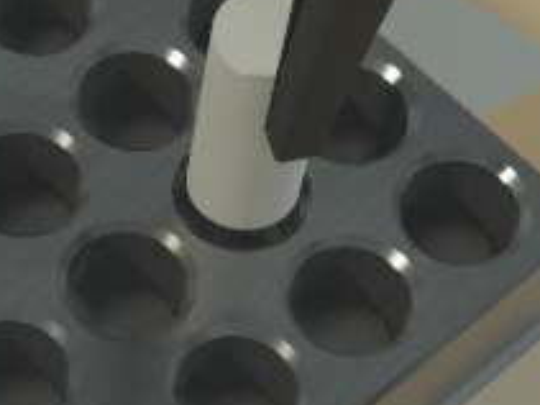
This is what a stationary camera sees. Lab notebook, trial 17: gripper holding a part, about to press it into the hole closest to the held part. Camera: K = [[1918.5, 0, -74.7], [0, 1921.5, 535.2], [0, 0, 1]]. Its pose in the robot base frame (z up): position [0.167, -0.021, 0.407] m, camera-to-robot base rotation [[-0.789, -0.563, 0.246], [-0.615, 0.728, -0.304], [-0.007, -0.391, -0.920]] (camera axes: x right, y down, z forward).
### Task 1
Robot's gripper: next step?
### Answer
It's lined up and straight, so slide it straight in.
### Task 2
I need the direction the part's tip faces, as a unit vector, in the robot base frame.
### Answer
[-0.03, 0.02, -1.00]
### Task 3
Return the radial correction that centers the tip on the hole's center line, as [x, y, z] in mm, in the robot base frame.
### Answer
[-0.4, 0.3, 0.0]
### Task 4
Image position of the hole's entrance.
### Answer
(241, 192)
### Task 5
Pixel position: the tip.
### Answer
(242, 185)
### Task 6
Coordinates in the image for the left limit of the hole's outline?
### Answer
(182, 178)
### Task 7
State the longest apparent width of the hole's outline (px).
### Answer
122
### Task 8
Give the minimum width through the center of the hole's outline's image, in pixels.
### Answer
102
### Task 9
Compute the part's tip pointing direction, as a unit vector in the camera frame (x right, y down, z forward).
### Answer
[0.02, 0.43, 0.90]
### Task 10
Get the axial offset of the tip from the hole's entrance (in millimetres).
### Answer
2
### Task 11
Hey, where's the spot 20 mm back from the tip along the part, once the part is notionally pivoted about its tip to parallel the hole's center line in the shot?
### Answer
(256, 131)
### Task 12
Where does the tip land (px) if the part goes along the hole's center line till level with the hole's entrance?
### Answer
(240, 190)
